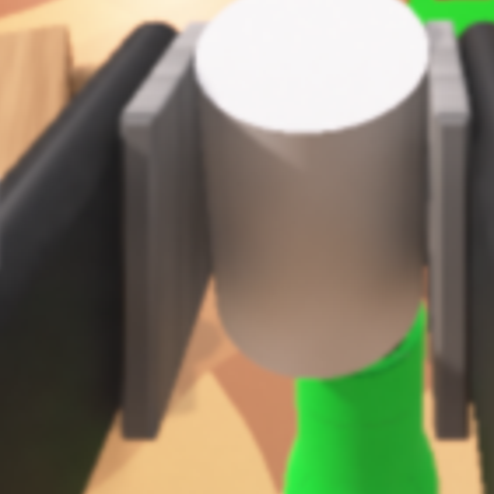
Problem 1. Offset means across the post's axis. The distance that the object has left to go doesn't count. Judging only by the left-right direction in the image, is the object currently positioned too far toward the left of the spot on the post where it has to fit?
Yes
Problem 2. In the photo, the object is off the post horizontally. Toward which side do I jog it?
The right side
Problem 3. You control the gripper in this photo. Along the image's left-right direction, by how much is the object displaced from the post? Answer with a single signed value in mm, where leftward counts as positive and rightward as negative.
+3.2 mm
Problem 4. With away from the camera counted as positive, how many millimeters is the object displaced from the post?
-2.3 mm
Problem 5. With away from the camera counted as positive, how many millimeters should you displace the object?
2.3 mm
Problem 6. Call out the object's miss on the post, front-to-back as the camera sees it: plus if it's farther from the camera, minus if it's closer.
-2.3 mm
